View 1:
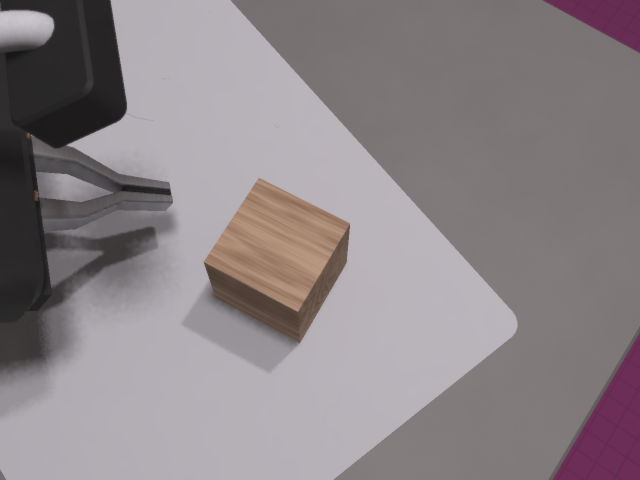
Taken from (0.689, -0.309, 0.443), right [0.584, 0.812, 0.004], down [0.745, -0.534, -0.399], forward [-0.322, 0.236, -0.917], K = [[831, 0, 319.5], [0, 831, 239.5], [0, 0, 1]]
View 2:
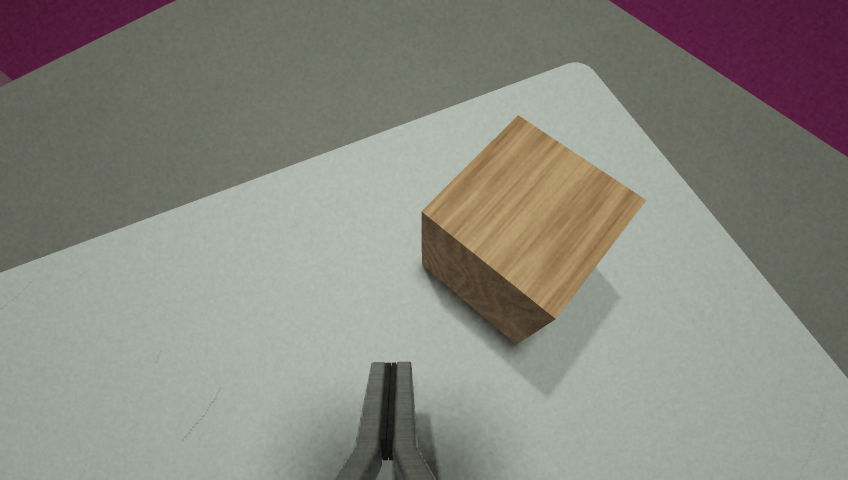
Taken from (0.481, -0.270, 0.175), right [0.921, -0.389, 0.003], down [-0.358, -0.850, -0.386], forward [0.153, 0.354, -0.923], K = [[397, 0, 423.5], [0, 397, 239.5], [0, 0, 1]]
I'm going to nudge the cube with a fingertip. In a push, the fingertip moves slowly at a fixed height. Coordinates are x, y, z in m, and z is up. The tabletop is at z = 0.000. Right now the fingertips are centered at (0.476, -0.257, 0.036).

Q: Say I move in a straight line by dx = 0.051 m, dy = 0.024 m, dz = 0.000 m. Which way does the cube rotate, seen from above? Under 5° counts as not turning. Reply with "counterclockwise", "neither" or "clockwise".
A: neither
